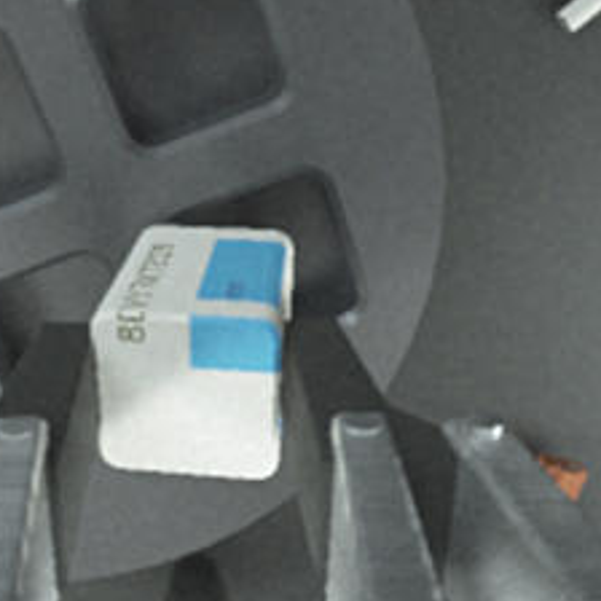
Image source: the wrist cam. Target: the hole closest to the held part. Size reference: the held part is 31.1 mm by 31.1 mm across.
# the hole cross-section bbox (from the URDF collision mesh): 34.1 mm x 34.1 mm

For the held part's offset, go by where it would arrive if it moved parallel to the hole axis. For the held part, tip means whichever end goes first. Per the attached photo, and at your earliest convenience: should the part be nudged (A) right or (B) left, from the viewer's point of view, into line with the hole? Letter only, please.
A
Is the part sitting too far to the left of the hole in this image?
Yes
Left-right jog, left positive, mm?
-12 mm
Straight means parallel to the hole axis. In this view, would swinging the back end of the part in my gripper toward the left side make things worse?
Yes
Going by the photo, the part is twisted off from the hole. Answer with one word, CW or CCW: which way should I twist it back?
CCW
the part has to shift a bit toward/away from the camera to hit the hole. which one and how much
toward, 2 mm
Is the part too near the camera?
No
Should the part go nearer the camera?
Yes
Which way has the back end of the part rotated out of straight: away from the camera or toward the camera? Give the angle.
Away from the camera, 2°
